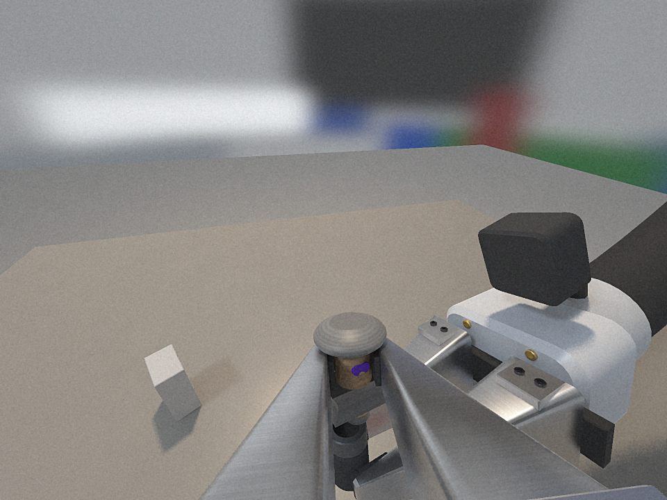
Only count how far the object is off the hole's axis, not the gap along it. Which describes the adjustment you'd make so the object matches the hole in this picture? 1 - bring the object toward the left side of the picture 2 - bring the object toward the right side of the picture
1

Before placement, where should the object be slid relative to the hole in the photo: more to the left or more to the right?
It should be slid more to the left.

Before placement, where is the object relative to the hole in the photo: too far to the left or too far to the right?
It's too far to the right.
